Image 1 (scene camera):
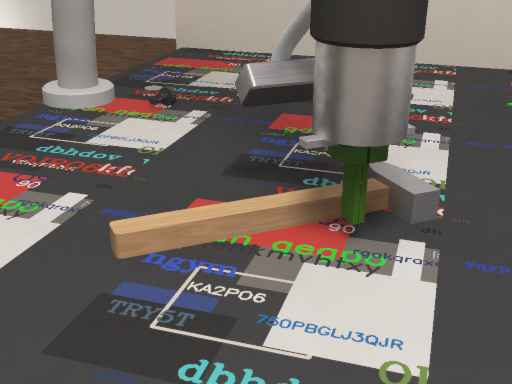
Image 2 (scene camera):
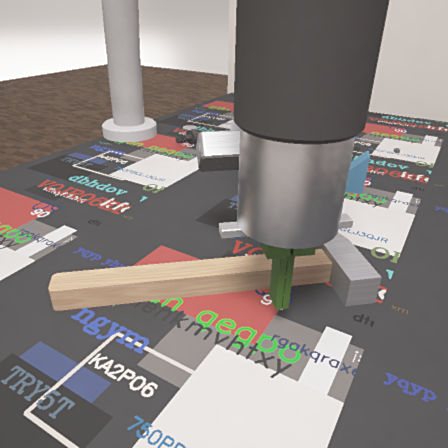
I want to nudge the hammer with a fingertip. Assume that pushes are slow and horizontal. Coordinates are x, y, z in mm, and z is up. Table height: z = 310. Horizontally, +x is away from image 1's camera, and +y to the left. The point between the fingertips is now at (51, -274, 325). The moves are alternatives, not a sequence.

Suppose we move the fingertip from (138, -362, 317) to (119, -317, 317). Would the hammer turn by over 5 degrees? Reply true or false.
false

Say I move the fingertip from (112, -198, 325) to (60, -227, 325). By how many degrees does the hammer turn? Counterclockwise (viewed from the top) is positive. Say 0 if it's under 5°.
20

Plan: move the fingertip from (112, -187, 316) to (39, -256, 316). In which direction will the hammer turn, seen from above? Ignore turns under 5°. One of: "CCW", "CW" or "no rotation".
CCW
